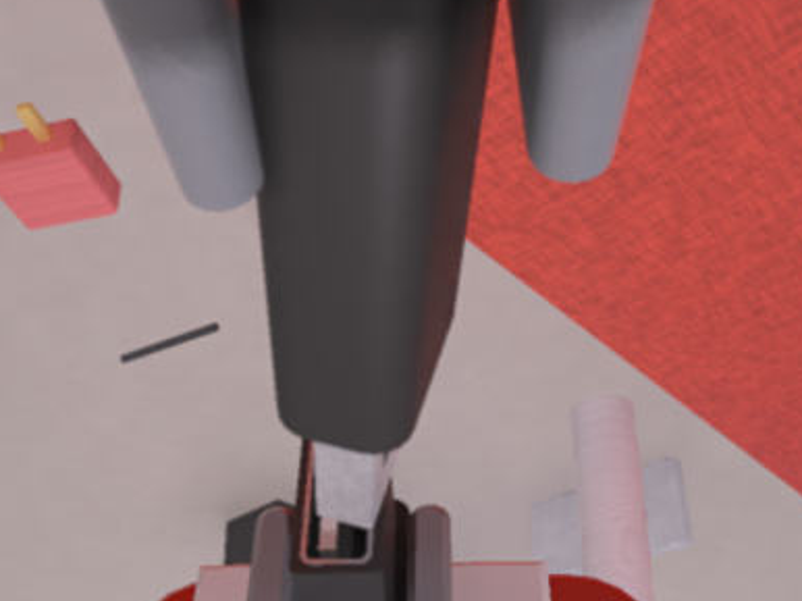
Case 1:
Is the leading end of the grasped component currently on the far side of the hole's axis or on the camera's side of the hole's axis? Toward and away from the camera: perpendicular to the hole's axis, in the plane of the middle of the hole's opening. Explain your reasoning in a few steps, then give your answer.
Tip at (366, 463), hole at (340, 496)
Gap along the axis ≈ 4.7 mm
Pushed straight in, it lands at (371, 497)
Its miss has a component of 6.1 px towards the camera
Scale that way ≈ 9.58 px/mm
Offset = 6.1 / 9.58 = 0.6 mm
Answer: Camera's side
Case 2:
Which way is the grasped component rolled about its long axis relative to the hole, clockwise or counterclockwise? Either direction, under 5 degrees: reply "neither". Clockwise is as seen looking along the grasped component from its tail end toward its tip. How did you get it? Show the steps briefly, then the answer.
Across its tip, its midline runs from (339, 456) to (393, 470)
Matched to the hole, that would run from (338, 462) to (394, 465)
So it's rolled about 15° clockwise
Answer: Clockwise
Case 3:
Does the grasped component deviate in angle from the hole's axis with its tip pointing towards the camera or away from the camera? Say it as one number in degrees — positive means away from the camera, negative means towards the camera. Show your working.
If it were straight, the grasped component would be seen about 38° from end-on
It's seen about 36° from end-on
Its tail end leans 38 - 36 = 2° towards the camera, so its tip points away from the camera
Answer: 2
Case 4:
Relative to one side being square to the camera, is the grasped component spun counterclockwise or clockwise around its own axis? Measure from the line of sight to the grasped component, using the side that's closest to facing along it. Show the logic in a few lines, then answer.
Across its tip, its midline runs from (339, 456) to (393, 470)
Square to the camera, that would run from (338, 462) to (394, 464)
So it's rolled about 15° clockwise
Answer: Clockwise
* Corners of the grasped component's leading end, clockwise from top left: (361, 402), (412, 415), (371, 531), (315, 516)
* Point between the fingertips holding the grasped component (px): (388, 74)
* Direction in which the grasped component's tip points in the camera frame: [-0.05, 0.55, 0.83]
